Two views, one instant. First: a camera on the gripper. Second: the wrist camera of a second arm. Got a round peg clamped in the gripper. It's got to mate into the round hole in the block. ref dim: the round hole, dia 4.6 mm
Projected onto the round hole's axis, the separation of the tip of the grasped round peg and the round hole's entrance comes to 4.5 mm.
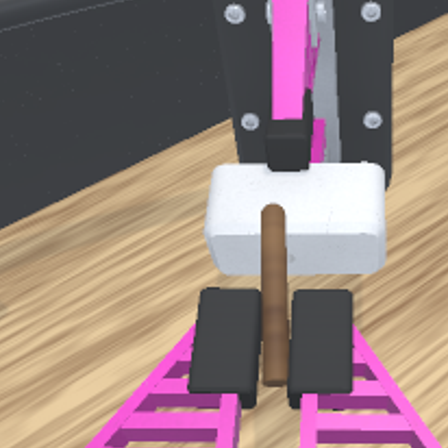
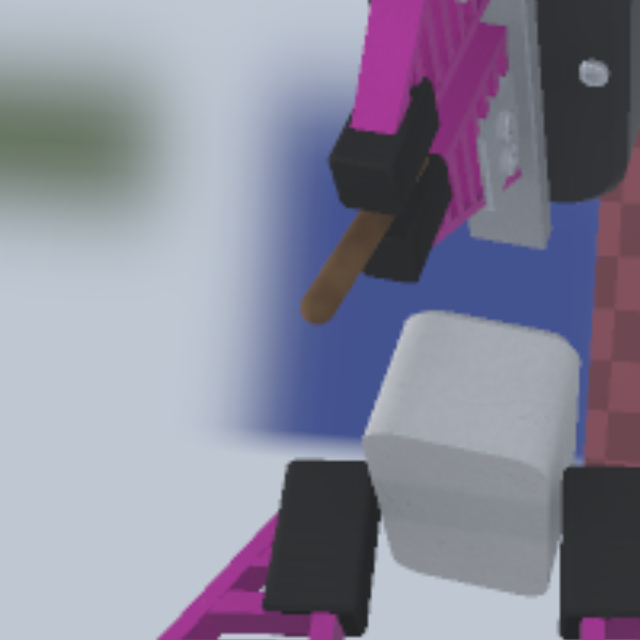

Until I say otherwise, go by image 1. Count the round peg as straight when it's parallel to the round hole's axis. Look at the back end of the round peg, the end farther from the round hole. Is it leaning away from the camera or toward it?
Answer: Away

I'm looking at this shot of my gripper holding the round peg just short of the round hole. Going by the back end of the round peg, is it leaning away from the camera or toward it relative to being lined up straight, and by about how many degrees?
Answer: Away from the camera, 6°

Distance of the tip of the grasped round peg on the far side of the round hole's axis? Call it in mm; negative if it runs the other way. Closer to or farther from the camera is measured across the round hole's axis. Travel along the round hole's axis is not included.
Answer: -26

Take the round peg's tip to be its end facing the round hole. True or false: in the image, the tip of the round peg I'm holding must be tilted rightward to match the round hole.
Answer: True

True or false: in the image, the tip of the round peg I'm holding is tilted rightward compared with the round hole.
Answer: False

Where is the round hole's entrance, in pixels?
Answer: (283, 258)

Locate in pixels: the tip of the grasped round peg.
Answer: (272, 204)

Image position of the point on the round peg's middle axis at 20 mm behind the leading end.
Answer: (275, 315)

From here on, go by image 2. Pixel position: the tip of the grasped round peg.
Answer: (310, 320)

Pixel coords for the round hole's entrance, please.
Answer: (509, 389)

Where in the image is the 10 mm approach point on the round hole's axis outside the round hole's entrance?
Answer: (529, 319)

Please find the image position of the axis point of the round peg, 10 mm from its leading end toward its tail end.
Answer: (347, 261)

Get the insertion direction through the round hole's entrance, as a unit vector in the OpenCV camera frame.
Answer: [-0.20, 0.79, -0.58]

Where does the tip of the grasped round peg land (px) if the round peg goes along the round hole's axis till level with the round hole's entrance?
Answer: (296, 350)

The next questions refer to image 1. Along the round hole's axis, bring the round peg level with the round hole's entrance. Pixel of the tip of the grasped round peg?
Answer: (274, 183)

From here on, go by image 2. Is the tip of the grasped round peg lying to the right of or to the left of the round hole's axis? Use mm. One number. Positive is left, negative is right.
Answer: +25

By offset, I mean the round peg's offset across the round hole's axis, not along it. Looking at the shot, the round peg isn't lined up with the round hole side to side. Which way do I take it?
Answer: Right
